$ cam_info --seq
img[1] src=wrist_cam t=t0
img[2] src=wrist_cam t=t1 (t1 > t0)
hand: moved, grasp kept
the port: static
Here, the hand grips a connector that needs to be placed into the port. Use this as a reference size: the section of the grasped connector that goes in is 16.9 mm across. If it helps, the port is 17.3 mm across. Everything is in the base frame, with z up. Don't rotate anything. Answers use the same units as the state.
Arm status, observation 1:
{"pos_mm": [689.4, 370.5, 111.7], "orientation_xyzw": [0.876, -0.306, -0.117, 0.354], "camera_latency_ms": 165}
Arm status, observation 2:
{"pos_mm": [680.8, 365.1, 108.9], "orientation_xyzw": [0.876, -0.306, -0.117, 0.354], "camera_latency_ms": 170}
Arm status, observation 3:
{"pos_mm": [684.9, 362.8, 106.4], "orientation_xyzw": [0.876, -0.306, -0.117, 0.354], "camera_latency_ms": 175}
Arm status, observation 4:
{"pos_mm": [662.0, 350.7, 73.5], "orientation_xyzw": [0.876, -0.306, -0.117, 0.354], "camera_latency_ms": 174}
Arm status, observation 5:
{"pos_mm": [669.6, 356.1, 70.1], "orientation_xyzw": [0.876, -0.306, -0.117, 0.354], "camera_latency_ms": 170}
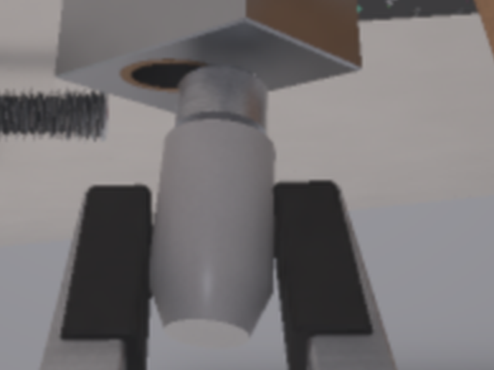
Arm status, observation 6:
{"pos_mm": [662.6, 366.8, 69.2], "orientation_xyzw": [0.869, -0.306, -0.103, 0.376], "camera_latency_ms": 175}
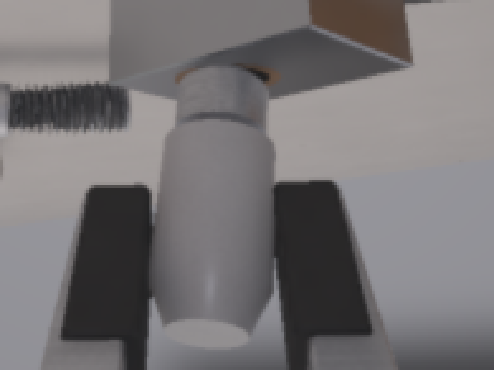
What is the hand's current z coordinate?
69.2

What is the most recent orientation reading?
[0.869, -0.306, -0.103, 0.376]

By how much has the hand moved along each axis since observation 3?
[-22.3, 4.0, -37.2]
